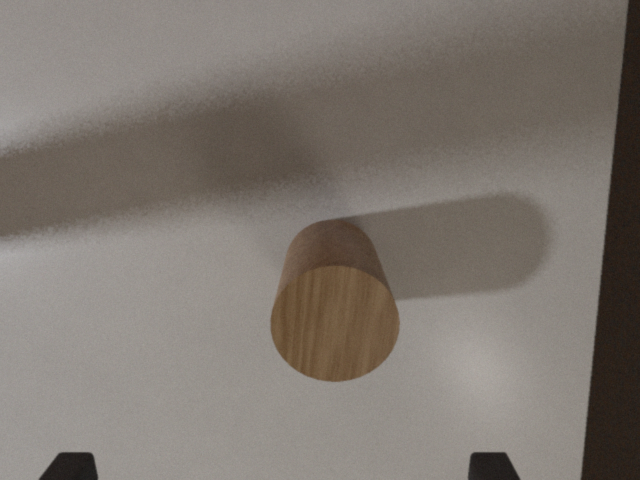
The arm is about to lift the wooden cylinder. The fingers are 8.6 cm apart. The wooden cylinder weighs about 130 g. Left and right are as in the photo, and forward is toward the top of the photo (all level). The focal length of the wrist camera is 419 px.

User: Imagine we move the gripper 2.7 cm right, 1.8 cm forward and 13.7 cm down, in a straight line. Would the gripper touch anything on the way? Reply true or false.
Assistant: false

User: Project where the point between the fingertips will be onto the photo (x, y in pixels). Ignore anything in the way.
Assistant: (356, 230)

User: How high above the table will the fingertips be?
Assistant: 3.5 cm

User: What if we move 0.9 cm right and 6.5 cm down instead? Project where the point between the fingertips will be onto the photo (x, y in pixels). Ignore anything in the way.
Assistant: (322, 327)

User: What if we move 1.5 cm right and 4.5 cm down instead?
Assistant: (340, 356)

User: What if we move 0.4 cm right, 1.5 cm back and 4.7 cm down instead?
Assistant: (305, 390)
